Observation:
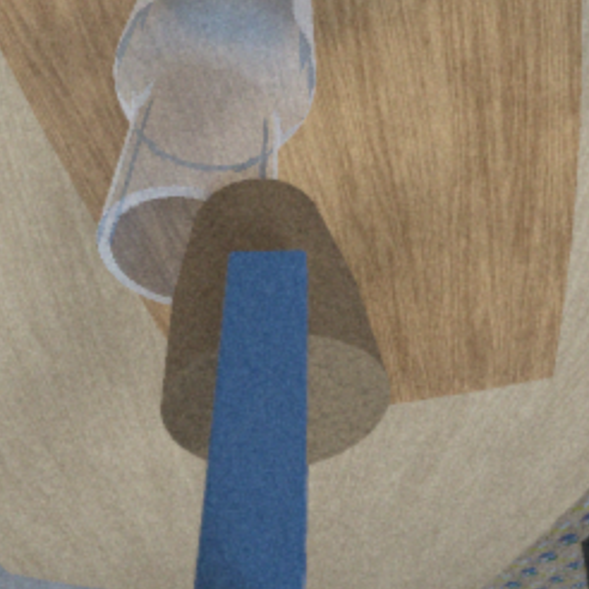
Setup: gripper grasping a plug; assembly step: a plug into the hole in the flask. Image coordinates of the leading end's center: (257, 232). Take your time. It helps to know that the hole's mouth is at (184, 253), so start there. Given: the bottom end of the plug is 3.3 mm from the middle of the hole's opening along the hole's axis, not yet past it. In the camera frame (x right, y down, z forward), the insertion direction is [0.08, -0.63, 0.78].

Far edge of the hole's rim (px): (181, 299)
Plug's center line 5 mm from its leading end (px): (259, 247)
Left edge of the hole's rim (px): (109, 243)
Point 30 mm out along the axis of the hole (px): (165, 368)
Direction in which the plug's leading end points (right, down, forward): [-0.03, -0.51, 0.86]
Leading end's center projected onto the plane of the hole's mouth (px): (258, 220)
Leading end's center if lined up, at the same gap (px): (182, 264)

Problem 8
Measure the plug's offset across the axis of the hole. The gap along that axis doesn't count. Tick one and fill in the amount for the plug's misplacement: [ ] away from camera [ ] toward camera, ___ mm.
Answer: Toward camera, 12.5 mm

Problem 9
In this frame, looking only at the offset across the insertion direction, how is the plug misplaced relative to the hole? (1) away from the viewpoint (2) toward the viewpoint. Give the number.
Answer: 2

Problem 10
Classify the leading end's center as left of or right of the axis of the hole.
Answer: Right

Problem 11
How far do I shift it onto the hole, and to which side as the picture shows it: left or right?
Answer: 14.6 mm to the left

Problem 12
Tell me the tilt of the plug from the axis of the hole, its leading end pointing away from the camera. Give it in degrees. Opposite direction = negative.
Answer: 8

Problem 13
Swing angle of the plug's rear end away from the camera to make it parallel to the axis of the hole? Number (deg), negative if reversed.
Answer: 8

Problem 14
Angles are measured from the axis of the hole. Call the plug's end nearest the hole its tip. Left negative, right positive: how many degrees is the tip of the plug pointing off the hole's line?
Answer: -5°

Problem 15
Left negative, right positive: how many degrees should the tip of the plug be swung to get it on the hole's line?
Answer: 5°
